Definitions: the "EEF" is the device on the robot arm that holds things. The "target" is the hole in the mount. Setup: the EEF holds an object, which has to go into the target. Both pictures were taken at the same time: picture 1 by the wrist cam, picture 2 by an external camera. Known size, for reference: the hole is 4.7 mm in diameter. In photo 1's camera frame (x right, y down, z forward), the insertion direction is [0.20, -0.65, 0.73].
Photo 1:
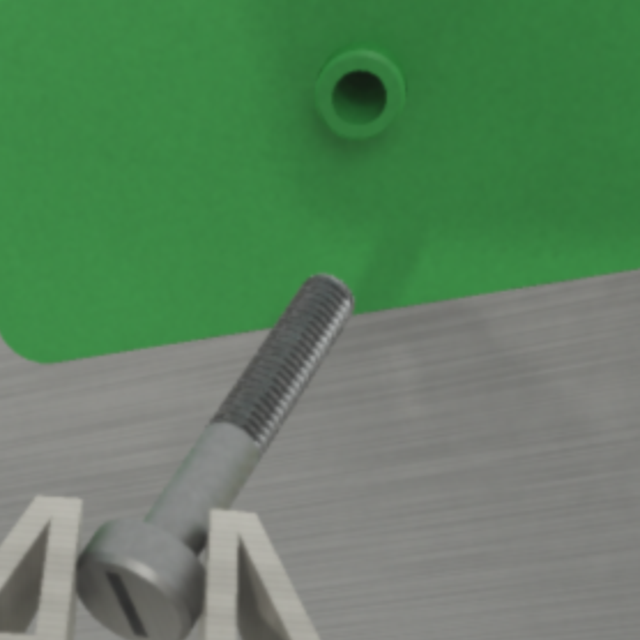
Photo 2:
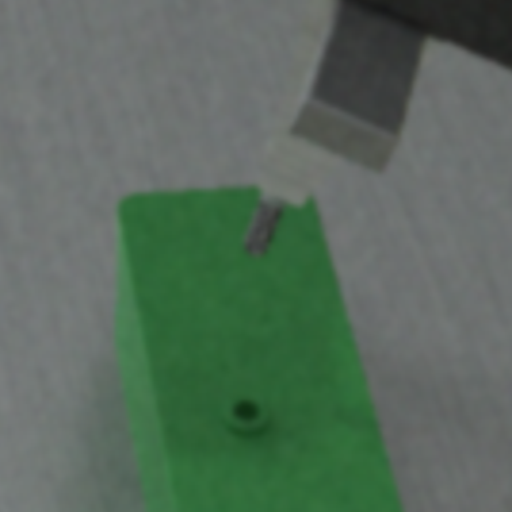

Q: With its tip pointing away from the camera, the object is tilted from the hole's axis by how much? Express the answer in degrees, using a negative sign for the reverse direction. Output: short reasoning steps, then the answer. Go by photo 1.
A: Tip at (328,297)
20 mm back along its center line: (196,499)
If it were straight, that would be at (291,468)
The difference has a component of 63.0 px away from the camera
At about 14.08 px/mm, that's 63.0 / 14.08 = 4.5 mm
Its rear end leans asin(4.5 / 20) = 13° that way, so its tip points toward the camera
=> -13

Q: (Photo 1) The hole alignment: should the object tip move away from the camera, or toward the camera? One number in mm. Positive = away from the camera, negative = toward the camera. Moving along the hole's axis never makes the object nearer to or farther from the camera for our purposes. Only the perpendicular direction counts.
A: 0.0

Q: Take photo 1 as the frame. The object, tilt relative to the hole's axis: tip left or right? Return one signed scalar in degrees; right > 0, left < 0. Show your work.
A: Tip at (328,297)
20 mm back along its center line: (196,499)
If it were straight, that would be at (291,468)
The difference has a component of 87.5 px left
At about 17.31 px/mm, that's 87.5 / 17.31 = 5.1 mm
Its rear end leans asin(5.1 / 20) = 15° that way, so its tip points right
=> 15

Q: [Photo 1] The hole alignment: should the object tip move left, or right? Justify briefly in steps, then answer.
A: Tip at (328,297), hole at (359,97)
Gap along the axis ≈ 34.9 mm
Pushed straight in, it lands at (371,100)
Its miss has a component of 12.8 px right
Scale that way ≈ 11.77 px/mm
Offset = 12.8 / 11.77 = 1.1 mm
=> left
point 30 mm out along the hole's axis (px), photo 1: (320,260)
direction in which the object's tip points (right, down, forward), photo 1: [0.46, -0.72, 0.52]
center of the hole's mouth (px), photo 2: (246,410)
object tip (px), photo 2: (255,246)
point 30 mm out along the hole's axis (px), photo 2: (252,273)
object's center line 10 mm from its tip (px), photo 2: (267,214)
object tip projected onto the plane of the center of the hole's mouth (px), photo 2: (248,406)
